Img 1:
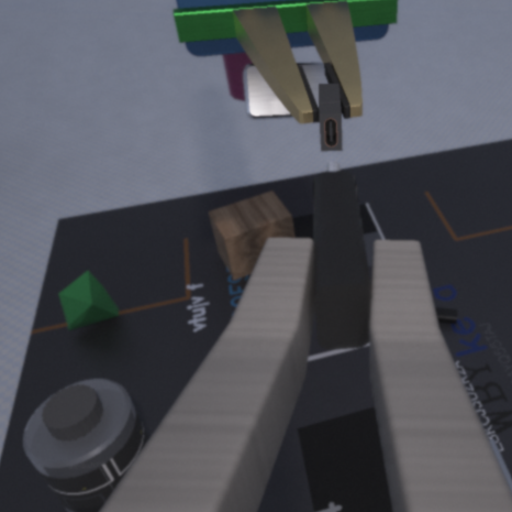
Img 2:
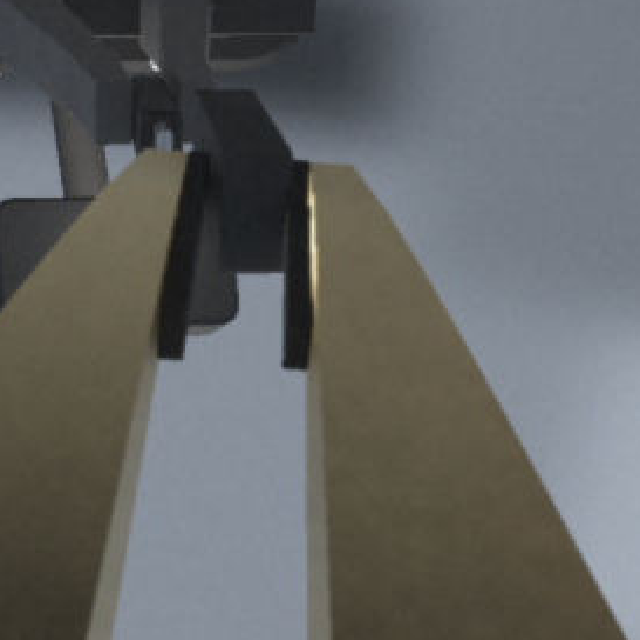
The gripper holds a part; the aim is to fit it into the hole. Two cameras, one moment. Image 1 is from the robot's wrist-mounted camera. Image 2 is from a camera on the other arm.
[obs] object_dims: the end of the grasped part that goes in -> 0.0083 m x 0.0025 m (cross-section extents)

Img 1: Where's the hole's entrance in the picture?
(331, 132)

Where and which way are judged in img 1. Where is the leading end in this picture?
(333, 179)

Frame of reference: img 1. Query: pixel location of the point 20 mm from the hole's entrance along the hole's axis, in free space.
(332, 165)

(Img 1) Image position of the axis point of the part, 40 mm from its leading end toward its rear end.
(344, 317)

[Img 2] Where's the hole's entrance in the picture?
(221, 143)

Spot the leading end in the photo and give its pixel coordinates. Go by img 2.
(164, 154)

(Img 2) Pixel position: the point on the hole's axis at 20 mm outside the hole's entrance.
(199, 98)

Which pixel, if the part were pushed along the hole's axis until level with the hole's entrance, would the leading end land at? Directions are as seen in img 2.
(212, 303)

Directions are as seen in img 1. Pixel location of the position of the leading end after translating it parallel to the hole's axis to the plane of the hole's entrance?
(327, 68)

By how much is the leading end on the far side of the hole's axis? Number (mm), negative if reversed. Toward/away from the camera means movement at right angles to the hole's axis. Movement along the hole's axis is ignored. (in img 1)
-20

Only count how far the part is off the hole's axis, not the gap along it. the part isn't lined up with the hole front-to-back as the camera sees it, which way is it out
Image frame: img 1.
forward, toward the camera

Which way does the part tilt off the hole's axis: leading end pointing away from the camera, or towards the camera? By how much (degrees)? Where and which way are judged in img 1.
away, 3 degrees

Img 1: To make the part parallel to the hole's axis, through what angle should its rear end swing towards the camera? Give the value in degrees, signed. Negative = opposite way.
-3

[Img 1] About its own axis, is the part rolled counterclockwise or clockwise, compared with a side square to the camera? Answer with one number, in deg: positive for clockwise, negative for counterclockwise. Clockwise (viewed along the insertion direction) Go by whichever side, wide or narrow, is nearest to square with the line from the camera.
2

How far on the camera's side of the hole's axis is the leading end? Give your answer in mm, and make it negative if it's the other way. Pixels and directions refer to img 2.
-19
